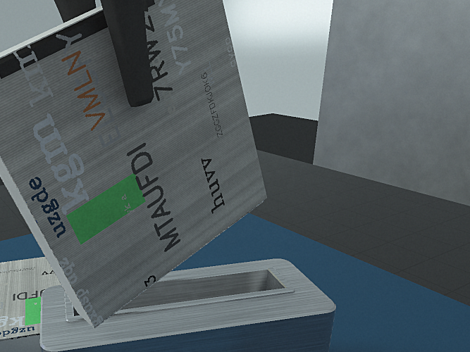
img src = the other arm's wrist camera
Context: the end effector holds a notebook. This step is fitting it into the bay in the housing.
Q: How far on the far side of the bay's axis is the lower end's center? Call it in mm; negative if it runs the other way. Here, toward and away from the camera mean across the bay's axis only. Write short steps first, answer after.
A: Lower end at (176, 253), bay at (177, 290)
Gap along the axis ≈ 20.6 mm
Pushed straight in, it lands at (176, 299)
Its miss has a component of 9.7 px toward the camera
Scale that way ≈ 1.3 px/mm
Offset = 9.7 / 1.3 = 7.5 mm
Answer: -7.5

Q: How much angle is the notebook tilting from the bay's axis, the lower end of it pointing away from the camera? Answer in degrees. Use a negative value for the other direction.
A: 9

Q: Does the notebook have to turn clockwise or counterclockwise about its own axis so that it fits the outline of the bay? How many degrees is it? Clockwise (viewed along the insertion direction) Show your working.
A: Across its lower end, its midline runs from (86, 319) to (252, 197)
Matched to the bay, that would run from (74, 296) to (278, 210)
So it's rolled about 23° counterclockwise
Answer: clockwise, 23°

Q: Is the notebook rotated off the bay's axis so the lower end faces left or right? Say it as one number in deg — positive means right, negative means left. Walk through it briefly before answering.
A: Lower end at (176, 253)
50 mm back along its center line: (131, 132)
If it were straight, that would be at (175, 118)
The difference has a component of 43.7 px left
At about 3.06 px/mm, that's 43.7 / 3.06 = 14.3 mm
Its back end leans asin(14.3 / 50) = 17° that way, so its lower end points right
Answer: 17

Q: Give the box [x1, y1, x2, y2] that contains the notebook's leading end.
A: [78, 193, 264, 327]

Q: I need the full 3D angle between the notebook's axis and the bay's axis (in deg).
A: 19°
